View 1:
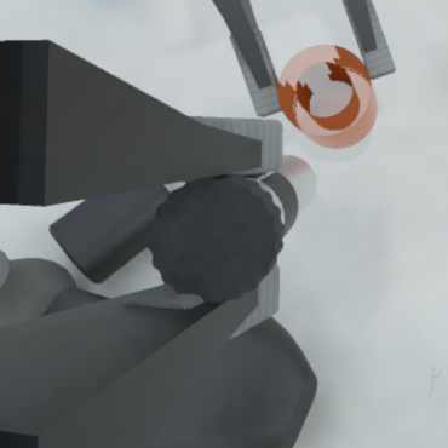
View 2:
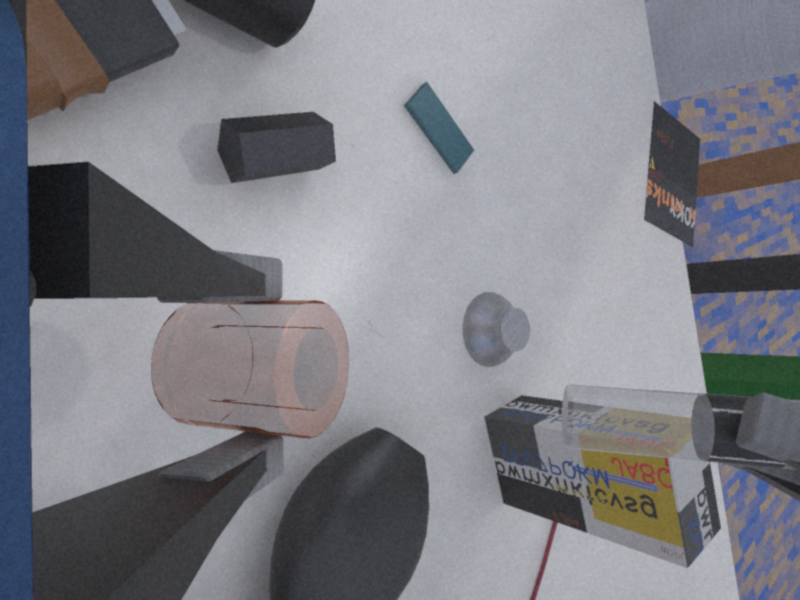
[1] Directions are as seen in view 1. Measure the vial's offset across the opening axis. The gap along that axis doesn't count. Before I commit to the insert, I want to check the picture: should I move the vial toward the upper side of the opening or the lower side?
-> Move it toward the upper side in the picture.
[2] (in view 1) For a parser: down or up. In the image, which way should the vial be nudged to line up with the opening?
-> up
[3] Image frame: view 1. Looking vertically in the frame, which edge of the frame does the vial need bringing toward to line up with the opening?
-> The top edge
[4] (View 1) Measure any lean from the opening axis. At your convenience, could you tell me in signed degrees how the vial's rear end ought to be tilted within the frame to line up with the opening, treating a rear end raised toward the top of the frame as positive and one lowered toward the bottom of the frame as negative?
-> +12°
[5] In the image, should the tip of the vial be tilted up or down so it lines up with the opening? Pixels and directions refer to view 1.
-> down
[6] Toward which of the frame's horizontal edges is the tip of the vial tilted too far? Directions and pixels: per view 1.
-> Toward the top edge
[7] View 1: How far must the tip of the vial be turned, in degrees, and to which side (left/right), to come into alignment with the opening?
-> 2 degrees, right
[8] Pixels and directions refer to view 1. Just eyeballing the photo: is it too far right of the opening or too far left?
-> It's too far left.
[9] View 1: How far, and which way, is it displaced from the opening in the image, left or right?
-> 1.1 mm left
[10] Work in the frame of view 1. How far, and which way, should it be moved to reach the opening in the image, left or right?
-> 1.1 mm right
